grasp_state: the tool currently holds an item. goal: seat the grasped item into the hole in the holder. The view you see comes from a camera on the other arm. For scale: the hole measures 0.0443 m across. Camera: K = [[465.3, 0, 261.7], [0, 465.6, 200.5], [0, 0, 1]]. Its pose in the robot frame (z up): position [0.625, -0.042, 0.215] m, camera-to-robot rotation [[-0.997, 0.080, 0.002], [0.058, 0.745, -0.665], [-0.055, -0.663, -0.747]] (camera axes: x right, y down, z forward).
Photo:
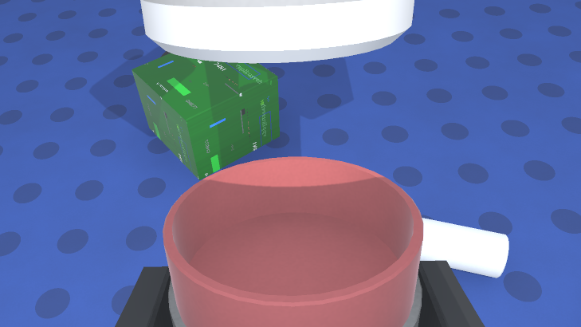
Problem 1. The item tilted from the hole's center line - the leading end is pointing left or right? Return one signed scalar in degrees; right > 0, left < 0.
-1
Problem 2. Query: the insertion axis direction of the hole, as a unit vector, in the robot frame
[0.01, 0.28, -0.96]
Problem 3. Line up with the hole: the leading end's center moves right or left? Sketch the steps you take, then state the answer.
Leading end at [277, 34], hole at [290, 213]
Gap along the axis ≈ 30.6 mm
Pushed straight in, it lands at [283, 190]
Its miss has a component of 6.5 px left
Scale that way ≈ 5.12 px/mm
Offset = 6.5 / 5.12 = 1.3 mm
=> Right
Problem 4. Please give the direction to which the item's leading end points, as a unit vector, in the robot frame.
[0.03, 0.32, -0.95]
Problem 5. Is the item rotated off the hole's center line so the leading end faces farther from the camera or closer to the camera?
Closer
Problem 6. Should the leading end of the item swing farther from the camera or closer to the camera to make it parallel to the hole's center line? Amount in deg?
Farther, 2°
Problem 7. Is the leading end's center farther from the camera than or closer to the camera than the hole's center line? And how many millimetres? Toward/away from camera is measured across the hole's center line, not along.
Farther, 8.2 mm
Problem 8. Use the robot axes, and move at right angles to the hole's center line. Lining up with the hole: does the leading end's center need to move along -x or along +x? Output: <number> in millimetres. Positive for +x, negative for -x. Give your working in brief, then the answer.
Move right ≈ 1.3 mm, along [-1.00, 0.07, 0.01]
Move farther from the camera ≈ -8.2 mm, along [-0.07, -0.96, -0.28]
x: 1.3 × -1.0 + -8.2 × -0.07 = -0.7 mm
=> -0.7
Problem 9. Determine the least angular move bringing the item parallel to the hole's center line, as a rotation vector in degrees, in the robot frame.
[-2, 1, 0]
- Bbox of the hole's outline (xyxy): [172, 159, 412, 295]
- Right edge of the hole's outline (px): [409, 209]
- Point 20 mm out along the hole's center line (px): [287, 112]
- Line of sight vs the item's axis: 80°
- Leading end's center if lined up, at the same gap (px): [285, 46]
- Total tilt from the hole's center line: 2°
